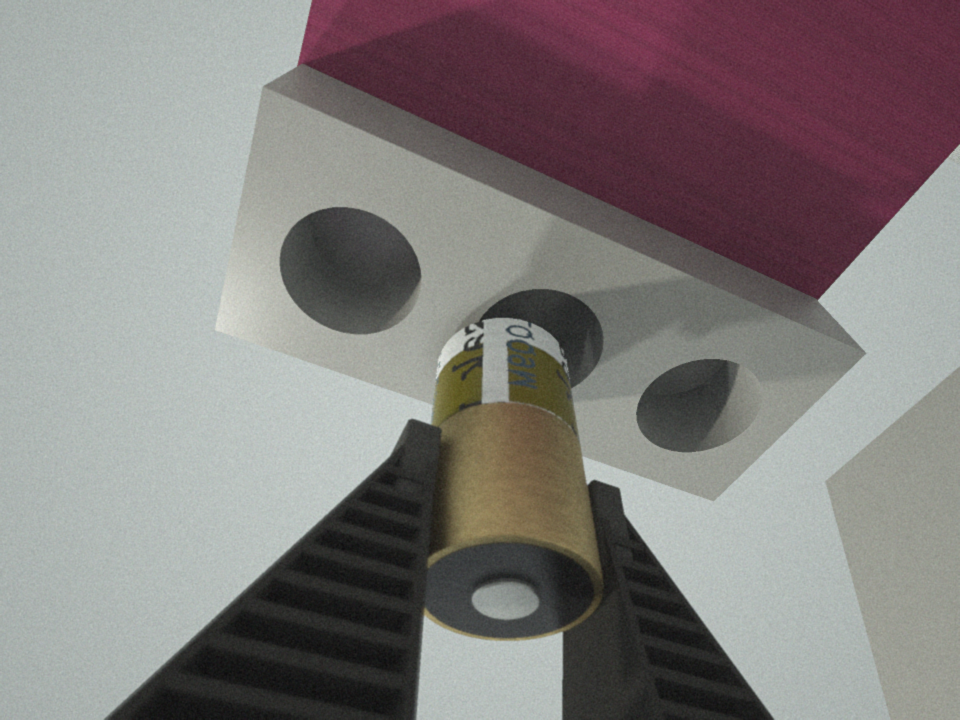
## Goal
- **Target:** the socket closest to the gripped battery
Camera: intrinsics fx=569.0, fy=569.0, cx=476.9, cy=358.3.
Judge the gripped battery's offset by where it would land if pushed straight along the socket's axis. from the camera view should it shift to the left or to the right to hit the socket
to the right
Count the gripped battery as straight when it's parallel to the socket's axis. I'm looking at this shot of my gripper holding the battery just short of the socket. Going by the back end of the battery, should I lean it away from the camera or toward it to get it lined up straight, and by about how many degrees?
Toward the camera, 2°
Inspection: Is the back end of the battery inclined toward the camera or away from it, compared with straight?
The back end is inclined 2° away from the camera.
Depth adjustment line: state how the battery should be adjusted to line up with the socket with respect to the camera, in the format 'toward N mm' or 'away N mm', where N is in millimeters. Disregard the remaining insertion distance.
toward 4.0 mm
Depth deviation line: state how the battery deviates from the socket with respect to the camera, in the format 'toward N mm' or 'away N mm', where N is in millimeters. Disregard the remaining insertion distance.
away 4.0 mm
